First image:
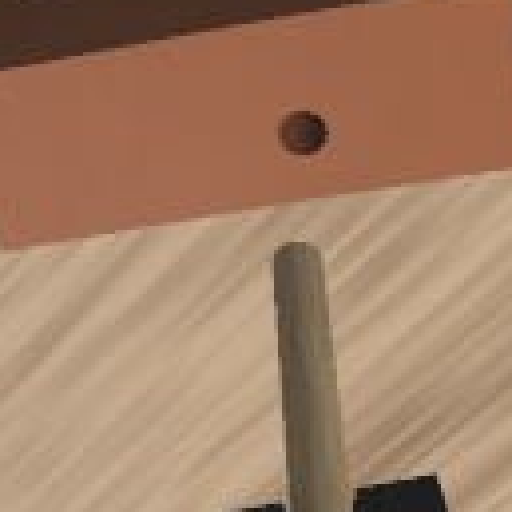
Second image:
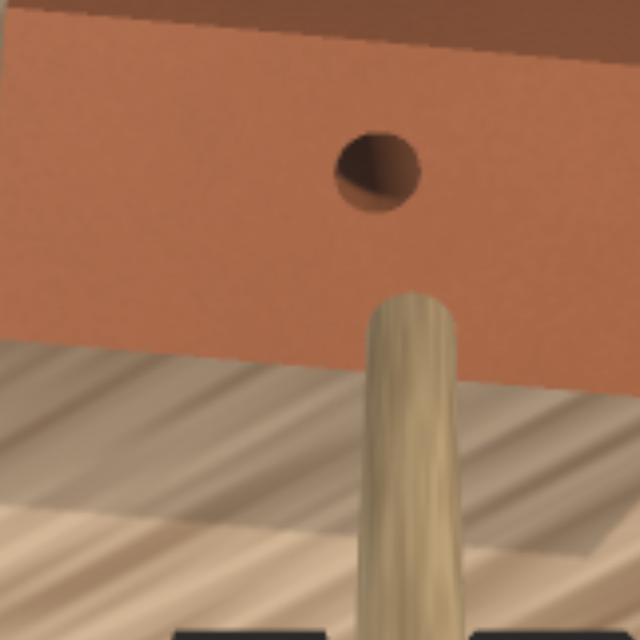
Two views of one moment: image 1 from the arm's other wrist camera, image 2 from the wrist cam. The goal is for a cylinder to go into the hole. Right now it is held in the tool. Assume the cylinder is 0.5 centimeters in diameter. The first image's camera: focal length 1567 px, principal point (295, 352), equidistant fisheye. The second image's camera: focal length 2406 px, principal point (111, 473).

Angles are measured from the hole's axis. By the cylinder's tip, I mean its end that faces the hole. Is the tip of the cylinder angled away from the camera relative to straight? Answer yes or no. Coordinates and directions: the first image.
yes
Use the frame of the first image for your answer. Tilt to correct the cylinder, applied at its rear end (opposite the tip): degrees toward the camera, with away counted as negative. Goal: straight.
-3°
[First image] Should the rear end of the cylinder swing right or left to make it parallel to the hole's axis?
left
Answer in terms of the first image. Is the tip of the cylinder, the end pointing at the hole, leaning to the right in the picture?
No
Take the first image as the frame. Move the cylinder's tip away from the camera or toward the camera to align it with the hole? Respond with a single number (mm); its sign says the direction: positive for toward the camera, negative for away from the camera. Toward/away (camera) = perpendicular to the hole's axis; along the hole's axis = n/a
0.1
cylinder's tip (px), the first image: (297, 261)
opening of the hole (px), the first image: (303, 133)
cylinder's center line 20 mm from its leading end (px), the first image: (309, 383)
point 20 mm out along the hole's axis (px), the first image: (300, 234)
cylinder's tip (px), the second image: (411, 330)
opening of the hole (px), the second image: (377, 172)
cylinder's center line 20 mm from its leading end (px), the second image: (410, 509)
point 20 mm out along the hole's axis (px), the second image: (401, 297)
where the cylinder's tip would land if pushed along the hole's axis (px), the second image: (380, 172)
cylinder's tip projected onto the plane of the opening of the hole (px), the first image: (301, 133)
